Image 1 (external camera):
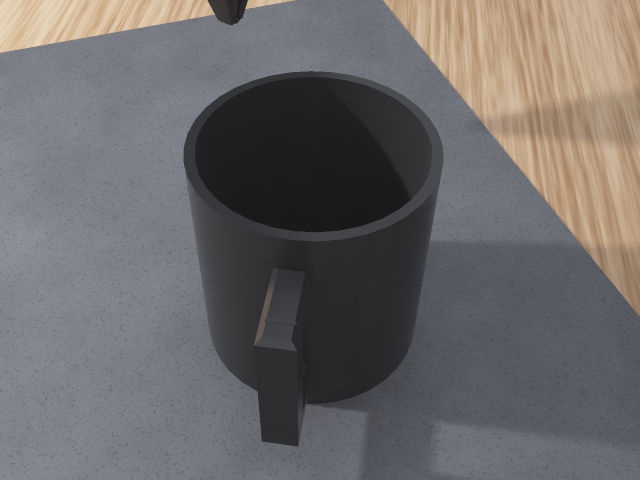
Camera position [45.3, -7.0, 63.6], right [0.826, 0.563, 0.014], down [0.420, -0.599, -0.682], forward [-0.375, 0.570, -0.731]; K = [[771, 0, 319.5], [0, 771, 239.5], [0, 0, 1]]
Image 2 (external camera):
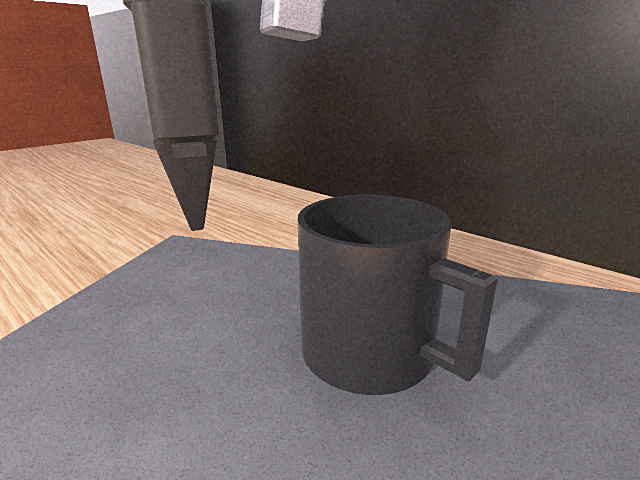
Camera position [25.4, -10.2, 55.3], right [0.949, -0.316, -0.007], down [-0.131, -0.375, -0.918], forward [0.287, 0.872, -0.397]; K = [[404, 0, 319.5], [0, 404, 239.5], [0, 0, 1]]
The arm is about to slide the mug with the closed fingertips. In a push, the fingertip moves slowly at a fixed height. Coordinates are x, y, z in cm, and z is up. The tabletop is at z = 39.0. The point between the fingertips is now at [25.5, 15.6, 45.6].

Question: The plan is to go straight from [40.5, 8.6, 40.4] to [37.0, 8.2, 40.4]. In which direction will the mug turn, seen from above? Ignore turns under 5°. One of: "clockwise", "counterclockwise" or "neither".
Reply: neither
